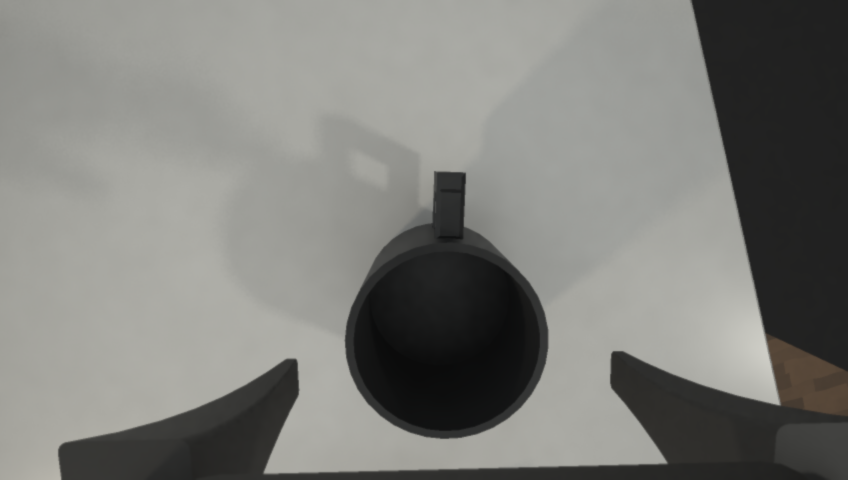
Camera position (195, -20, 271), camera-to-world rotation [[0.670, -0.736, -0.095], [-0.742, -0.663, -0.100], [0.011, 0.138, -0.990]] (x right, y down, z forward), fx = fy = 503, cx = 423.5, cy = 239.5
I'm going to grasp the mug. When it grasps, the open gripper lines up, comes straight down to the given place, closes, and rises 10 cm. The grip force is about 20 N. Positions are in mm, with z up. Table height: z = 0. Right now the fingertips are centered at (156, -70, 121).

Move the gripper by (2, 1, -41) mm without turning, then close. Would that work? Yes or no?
No
